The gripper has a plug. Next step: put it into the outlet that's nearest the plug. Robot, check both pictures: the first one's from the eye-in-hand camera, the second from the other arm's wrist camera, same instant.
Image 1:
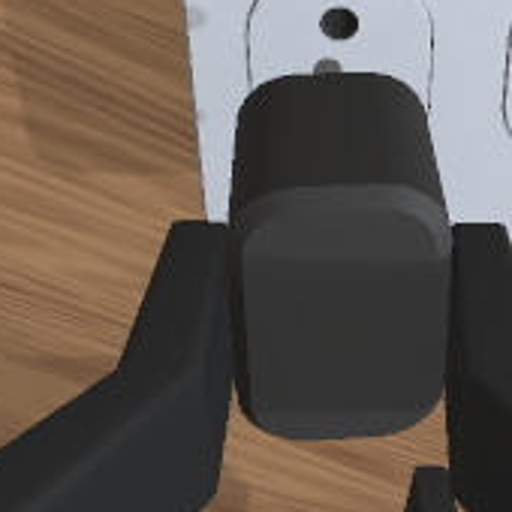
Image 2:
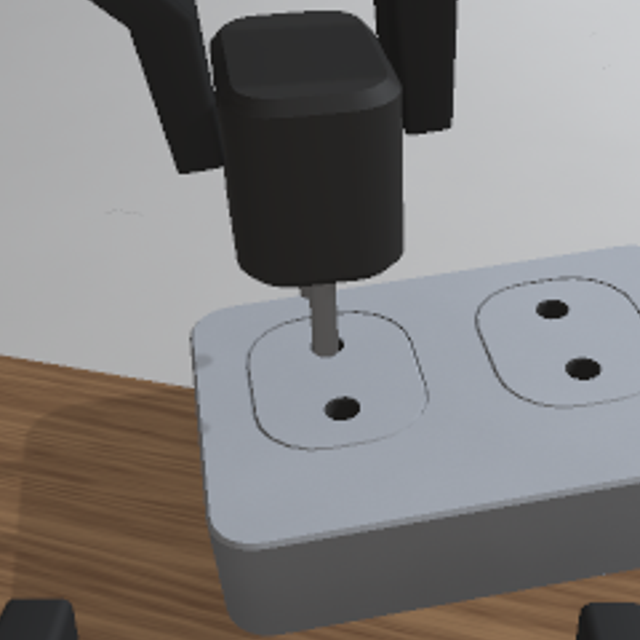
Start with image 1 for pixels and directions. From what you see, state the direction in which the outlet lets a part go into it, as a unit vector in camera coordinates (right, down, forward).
[-0.04, -0.52, 0.85]

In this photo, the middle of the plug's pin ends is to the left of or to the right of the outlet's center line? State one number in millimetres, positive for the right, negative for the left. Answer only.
-1.7

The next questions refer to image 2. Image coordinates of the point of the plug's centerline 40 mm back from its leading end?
(303, 101)

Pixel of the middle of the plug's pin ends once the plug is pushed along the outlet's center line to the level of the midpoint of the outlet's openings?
(325, 380)

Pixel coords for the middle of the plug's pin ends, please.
(318, 322)

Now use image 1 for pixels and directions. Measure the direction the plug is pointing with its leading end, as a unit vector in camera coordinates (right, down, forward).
[-0.09, -0.47, 0.88]

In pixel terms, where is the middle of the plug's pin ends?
(328, 120)

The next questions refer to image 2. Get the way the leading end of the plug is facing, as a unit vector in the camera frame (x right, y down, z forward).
[0.02, 0.80, 0.60]

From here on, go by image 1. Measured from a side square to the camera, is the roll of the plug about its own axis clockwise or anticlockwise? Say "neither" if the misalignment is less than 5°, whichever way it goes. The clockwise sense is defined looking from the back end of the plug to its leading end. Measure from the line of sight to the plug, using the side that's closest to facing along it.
neither

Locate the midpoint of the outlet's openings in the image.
(339, 72)

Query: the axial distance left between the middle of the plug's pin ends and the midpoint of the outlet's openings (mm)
13.0 mm

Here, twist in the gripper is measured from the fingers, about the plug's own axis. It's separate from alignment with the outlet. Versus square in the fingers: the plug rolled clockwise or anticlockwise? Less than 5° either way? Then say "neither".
neither

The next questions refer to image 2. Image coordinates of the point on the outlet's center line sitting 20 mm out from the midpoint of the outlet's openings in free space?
(324, 284)

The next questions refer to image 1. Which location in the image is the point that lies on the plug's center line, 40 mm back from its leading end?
(338, 288)

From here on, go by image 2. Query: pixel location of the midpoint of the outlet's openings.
(334, 375)

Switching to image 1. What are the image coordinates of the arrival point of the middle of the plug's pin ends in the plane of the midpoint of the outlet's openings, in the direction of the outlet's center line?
(329, 77)

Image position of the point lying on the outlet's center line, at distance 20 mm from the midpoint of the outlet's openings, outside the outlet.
(338, 141)

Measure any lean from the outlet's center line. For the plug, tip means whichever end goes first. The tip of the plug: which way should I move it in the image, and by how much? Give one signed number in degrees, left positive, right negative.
-3°

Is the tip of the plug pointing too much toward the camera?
No

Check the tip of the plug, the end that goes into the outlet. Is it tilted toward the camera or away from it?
Away from it

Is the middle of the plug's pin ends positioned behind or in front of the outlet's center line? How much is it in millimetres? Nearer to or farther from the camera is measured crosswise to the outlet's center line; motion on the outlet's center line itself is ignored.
Behind, 1.0 mm

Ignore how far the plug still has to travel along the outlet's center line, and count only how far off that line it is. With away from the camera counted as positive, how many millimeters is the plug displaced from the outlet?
1.0 mm
